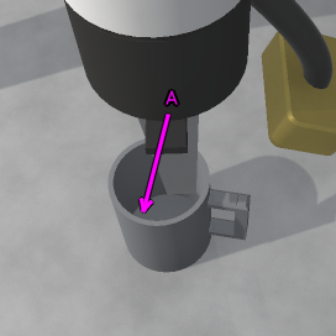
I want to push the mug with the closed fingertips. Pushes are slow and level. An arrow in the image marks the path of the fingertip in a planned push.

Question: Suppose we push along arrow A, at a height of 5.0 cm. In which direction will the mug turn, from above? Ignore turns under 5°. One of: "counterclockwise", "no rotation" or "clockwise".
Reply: counterclockwise
